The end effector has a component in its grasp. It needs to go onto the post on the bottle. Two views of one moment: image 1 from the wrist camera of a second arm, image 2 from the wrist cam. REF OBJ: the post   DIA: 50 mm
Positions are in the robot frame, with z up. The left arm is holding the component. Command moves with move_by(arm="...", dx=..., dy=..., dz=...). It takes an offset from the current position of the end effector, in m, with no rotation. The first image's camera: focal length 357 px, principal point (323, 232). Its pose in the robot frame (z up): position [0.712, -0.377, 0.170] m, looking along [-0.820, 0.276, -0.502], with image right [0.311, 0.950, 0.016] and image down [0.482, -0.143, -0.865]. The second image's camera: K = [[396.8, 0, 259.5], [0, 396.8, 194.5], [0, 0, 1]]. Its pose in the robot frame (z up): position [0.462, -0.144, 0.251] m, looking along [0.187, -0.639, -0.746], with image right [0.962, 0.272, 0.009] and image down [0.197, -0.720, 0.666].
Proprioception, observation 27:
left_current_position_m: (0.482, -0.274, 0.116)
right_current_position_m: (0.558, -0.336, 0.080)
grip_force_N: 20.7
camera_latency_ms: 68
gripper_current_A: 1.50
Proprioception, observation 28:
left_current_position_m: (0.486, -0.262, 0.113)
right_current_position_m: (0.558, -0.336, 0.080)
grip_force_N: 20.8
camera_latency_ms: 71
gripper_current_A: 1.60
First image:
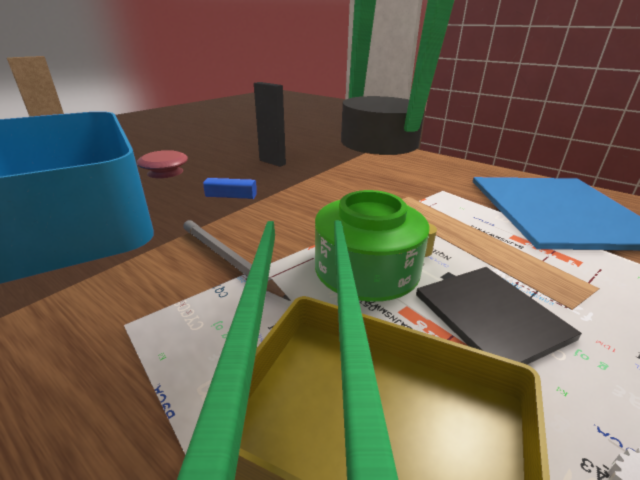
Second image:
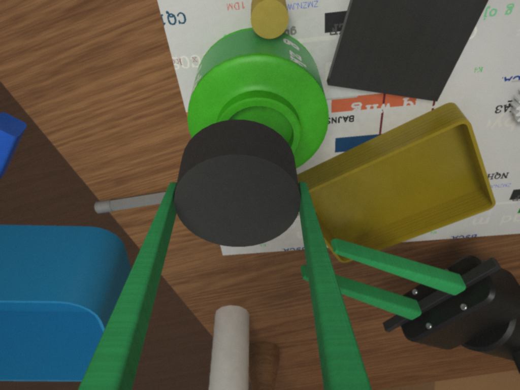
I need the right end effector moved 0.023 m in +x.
move_by(arm="right", dx=0.023, dy=0.000, dz=0.000)
